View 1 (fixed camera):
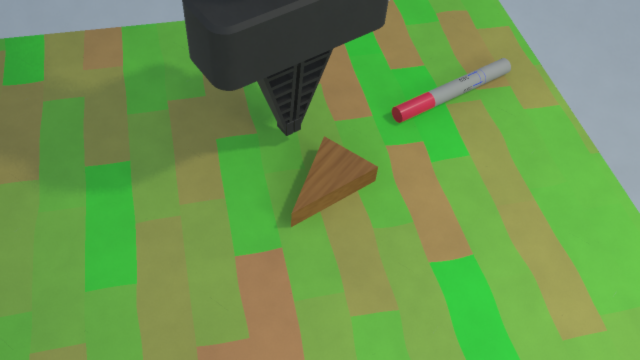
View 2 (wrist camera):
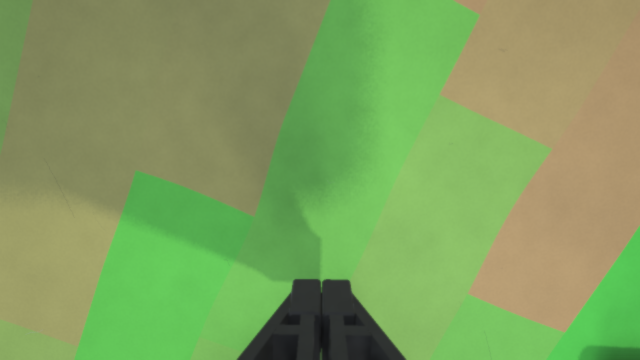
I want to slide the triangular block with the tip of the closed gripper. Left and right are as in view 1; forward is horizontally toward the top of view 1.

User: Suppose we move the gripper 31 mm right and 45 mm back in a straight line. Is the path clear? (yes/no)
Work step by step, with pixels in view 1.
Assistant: Path of the gripper's tip: [289, 127] to [323, 167]
Height above the table: 14 mm to 14 mm
After 30 mm, a finger hits the triangular block at [320, 146].
Answer: no
